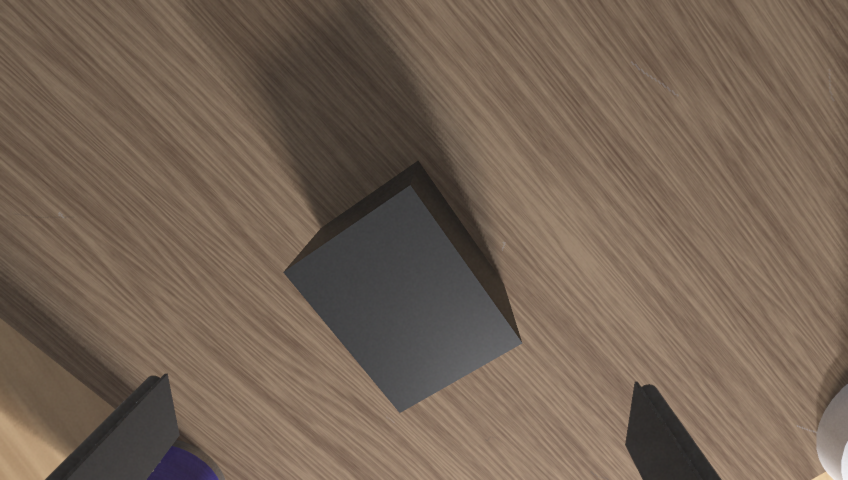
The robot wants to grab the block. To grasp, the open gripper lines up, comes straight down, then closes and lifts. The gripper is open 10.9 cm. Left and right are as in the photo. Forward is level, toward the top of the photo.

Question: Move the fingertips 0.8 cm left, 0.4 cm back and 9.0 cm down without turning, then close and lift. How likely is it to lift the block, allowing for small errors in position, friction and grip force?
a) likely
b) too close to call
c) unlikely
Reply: a

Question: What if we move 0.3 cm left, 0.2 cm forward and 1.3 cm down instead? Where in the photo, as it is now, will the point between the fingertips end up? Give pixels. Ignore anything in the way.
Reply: [391, 370]

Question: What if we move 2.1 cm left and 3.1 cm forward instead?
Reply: [299, 290]

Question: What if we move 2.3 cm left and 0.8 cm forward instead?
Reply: [300, 376]
